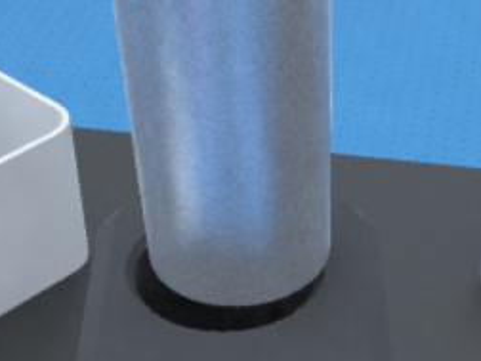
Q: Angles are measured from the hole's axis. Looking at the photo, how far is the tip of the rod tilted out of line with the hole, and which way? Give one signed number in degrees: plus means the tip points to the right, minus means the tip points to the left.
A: 2°

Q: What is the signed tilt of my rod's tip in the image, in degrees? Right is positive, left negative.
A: 2°

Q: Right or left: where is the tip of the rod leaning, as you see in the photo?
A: right

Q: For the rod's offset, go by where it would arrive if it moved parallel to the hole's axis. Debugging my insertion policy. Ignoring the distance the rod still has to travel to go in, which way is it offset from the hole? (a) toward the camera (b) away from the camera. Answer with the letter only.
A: b

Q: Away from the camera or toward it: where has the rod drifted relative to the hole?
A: Away from it

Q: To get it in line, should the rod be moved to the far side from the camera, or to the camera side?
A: To the camera side, 0.9 mm.

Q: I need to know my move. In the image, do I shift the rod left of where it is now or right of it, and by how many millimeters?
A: Left of it, 1.6 mm

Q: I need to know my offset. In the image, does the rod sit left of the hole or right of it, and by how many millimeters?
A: Right of it, 1.6 mm

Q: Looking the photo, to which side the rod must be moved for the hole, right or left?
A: Left
